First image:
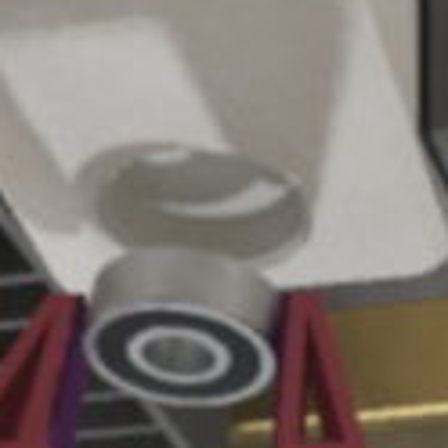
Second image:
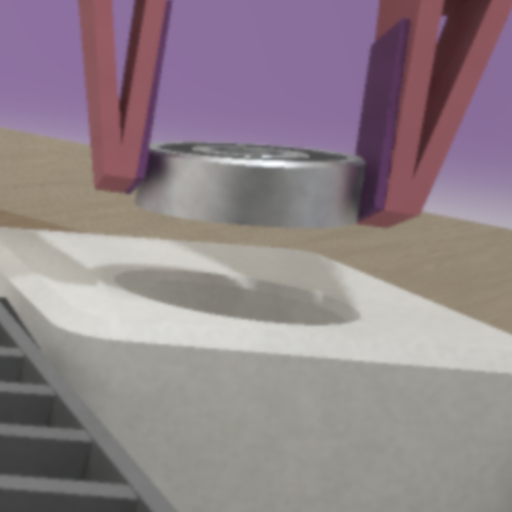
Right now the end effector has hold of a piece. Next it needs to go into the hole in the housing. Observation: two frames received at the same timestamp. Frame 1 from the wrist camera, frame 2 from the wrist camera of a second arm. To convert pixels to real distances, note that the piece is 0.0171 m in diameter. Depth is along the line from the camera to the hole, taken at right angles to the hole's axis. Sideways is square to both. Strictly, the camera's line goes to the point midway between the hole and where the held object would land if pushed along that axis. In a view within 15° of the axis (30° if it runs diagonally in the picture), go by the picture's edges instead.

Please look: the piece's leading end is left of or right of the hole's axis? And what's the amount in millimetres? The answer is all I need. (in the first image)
0 mm
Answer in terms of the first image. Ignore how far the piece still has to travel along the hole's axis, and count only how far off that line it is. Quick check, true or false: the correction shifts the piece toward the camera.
True
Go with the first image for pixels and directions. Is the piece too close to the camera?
No.
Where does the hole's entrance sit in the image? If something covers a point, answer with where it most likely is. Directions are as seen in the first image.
[205, 216]
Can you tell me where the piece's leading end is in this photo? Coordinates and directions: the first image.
[188, 302]
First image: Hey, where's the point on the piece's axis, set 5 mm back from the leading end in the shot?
[179, 352]
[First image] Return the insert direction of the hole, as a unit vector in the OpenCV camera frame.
[0.04, -0.70, 0.72]
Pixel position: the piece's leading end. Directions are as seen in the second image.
[241, 211]
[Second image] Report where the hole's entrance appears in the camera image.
[231, 294]
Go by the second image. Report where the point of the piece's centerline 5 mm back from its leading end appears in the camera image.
[248, 154]
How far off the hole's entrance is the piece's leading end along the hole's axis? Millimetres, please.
8 mm
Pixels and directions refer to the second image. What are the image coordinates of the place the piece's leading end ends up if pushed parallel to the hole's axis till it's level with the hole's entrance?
[225, 297]
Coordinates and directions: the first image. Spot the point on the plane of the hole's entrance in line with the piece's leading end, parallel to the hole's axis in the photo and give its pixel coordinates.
[198, 226]
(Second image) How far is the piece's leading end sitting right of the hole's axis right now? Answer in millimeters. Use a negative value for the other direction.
0
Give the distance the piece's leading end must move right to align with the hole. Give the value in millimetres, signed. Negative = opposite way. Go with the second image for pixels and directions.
0
